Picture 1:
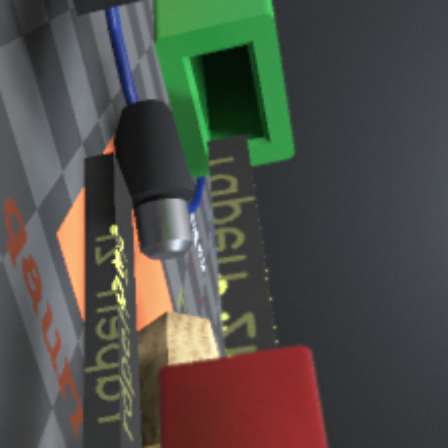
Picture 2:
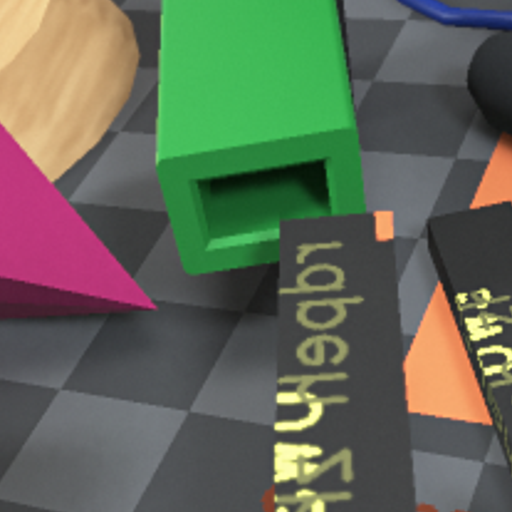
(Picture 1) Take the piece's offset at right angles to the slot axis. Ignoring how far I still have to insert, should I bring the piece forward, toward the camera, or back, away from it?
I should bring it forward.
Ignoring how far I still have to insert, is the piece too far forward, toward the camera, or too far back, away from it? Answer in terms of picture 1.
It's too far back.
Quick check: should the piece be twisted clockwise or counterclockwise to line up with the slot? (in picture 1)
counterclockwise
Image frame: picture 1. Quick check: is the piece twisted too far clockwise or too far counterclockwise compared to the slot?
clockwise
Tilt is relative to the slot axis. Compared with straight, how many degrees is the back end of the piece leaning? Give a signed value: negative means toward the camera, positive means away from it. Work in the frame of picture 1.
-3°
